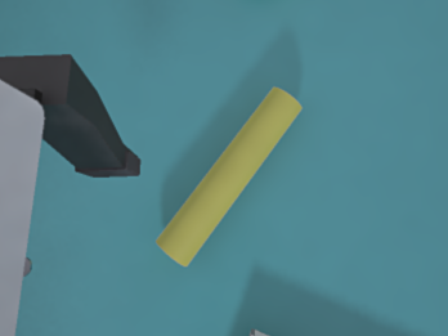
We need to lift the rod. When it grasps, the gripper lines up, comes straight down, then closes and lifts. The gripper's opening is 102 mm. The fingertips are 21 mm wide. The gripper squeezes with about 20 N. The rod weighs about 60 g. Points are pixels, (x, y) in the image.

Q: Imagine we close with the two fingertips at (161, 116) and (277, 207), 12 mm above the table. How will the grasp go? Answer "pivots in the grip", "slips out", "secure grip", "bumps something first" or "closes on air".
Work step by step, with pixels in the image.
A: Way in: clear.
The fingers overlap it by 13 mm from their tips.
Width at the pads: 25 mm
Once gripped, the pads press on it head-on.
Weight: about 60 g
Center of mass: (232, 171), 0 mm horizontally from the middle of where it's gripped
The pads can hold that.
Answer: secure grip
